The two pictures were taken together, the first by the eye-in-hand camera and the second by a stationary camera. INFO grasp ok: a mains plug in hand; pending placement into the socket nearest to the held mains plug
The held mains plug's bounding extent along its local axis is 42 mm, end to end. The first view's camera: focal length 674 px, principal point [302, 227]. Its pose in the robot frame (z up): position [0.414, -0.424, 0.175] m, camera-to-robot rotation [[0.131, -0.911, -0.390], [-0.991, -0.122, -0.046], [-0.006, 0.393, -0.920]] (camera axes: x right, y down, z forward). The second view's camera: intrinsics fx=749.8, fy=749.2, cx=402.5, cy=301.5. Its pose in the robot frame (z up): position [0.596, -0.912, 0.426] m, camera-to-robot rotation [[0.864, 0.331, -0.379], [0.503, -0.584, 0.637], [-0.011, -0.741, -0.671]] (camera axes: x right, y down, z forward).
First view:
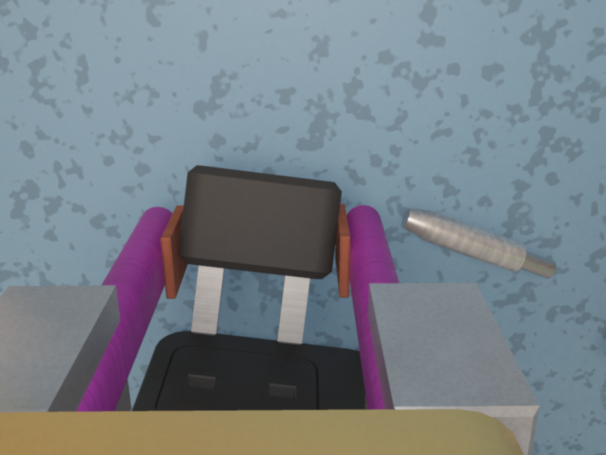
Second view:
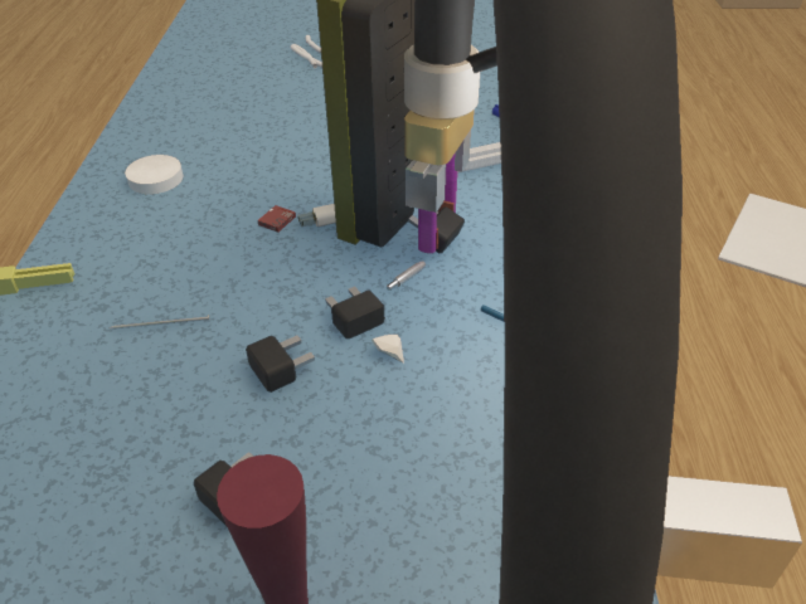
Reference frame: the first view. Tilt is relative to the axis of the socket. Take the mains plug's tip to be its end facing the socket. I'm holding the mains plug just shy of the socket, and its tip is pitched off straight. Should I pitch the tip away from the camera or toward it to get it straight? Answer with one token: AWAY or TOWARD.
AWAY
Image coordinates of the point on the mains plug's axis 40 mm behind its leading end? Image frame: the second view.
[451, 236]
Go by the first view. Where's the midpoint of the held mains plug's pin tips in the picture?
[246, 337]
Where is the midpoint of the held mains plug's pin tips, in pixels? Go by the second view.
[415, 211]
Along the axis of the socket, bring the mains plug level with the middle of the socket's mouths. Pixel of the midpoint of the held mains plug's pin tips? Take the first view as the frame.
[241, 386]
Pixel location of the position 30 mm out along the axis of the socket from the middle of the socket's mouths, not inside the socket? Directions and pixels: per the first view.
[253, 287]
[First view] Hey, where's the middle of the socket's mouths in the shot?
[241, 386]
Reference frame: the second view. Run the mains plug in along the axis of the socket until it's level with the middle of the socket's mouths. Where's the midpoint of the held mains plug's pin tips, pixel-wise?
[401, 207]
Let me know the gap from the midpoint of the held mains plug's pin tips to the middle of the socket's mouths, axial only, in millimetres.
15.3 mm
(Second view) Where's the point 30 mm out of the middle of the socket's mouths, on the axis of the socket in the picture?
[429, 216]
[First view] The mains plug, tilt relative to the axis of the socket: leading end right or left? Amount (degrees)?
0°
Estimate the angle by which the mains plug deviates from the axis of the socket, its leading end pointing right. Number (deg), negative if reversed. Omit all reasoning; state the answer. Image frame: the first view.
0
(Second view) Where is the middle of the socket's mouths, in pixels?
[401, 207]
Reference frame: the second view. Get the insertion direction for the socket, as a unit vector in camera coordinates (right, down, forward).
[-0.86, -0.33, 0.38]
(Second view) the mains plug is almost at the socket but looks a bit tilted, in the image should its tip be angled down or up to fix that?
its tip should be angled down.
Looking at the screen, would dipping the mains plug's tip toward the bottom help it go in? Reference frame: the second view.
Yes
